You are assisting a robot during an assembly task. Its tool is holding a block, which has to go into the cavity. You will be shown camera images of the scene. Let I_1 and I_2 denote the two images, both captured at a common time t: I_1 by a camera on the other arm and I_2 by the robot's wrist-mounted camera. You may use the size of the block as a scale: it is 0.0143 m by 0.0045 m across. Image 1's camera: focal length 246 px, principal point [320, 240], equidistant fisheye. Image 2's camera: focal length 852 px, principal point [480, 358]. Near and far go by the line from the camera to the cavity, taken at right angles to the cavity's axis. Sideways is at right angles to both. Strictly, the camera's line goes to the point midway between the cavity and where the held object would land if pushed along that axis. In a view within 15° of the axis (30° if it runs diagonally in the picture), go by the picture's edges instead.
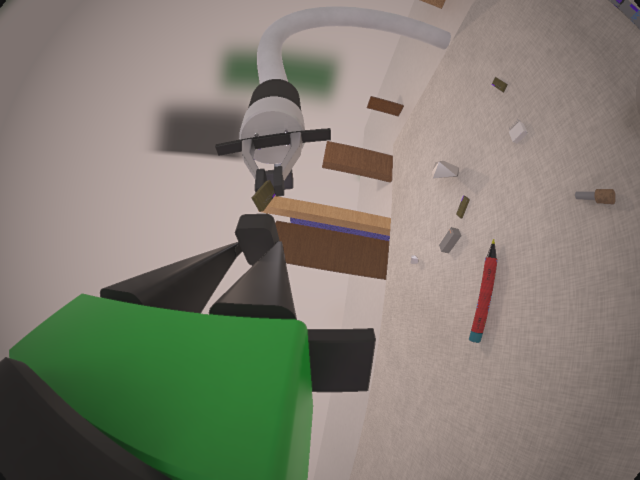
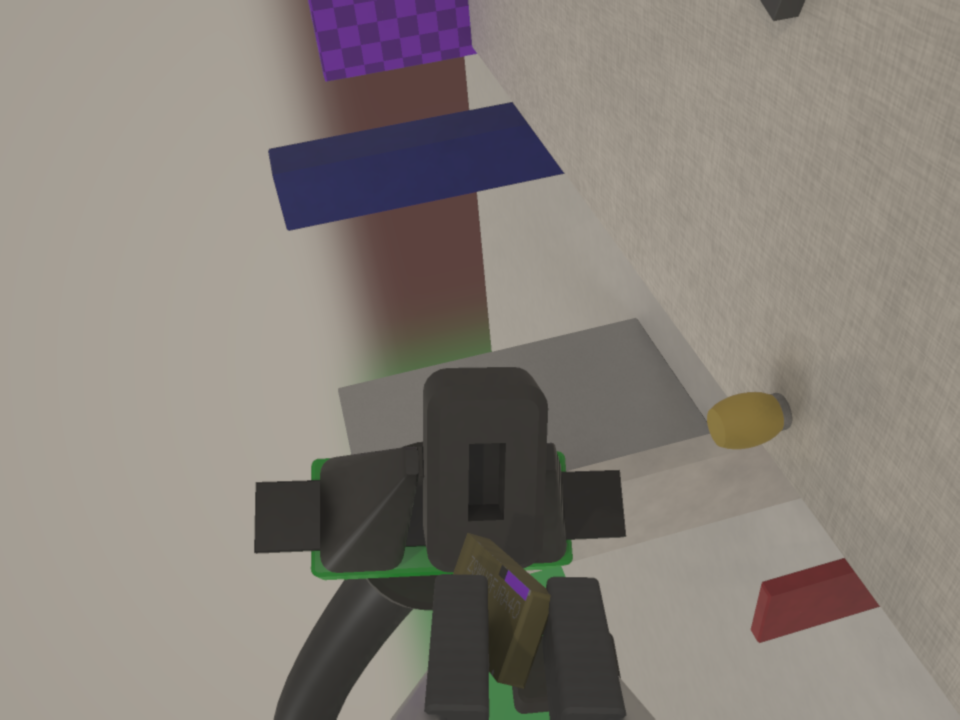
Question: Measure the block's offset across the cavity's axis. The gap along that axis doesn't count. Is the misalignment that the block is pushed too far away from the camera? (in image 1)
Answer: No
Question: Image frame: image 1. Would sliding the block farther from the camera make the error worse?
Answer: No
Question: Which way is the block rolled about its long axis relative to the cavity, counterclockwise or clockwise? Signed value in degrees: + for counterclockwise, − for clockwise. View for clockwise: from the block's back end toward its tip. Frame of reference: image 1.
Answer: -22
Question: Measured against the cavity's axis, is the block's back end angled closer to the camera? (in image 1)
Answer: no
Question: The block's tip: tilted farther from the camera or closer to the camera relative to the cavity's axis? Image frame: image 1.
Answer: closer
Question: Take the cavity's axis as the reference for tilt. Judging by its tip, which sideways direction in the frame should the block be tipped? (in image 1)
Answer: Right
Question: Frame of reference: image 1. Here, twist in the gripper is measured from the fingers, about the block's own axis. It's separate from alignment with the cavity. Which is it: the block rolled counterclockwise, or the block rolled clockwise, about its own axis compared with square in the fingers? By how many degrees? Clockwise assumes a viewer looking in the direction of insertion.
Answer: clockwise, 19°
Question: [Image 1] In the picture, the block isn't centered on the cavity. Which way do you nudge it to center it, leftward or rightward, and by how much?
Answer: Rightward, 9.4 mm
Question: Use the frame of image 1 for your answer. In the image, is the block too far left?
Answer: Yes
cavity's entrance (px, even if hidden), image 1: [261, 233]
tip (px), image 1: [257, 204]
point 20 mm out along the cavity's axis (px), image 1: [266, 214]
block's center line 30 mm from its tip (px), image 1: [270, 188]
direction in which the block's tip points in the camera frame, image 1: [-0.21, 0.62, -0.76]
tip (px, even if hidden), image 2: [464, 572]
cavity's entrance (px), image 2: [486, 482]
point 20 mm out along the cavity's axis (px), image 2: [501, 524]
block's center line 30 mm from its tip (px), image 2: [523, 635]
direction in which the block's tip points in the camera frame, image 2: [-0.31, -0.08, 0.95]
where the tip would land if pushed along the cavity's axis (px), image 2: [451, 512]
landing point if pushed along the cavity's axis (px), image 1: [250, 227]
